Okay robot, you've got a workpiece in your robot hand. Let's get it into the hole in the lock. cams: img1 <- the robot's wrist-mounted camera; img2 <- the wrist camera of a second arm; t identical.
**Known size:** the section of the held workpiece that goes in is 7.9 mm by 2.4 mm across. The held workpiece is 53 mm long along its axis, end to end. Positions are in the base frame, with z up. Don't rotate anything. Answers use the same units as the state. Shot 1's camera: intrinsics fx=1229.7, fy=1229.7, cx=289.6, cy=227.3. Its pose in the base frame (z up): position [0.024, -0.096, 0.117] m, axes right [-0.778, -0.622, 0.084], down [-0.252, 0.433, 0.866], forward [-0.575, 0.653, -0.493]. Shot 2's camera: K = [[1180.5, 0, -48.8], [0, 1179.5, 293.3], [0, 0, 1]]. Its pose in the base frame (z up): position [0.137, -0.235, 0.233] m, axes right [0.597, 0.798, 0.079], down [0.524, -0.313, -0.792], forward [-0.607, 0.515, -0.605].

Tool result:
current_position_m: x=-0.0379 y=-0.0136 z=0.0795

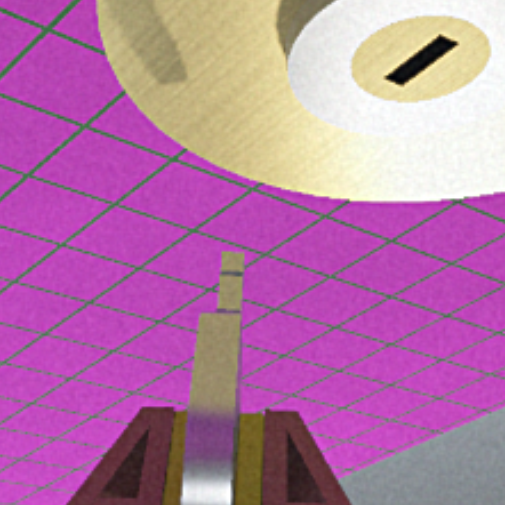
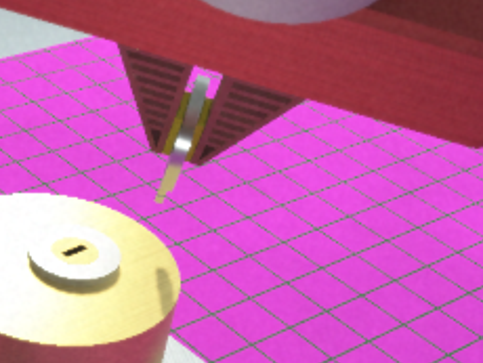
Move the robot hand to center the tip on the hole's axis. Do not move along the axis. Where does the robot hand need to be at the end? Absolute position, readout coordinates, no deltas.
x=-0.0394 y=-0.0433 z=0.0795
